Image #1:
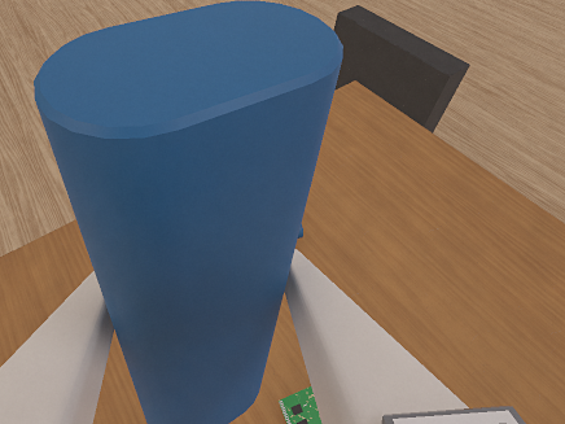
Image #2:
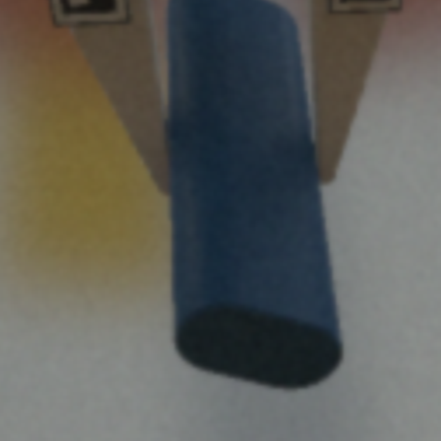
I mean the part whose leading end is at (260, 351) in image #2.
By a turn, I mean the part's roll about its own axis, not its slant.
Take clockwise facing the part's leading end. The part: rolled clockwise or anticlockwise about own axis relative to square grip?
clockwise
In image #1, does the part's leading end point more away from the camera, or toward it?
away
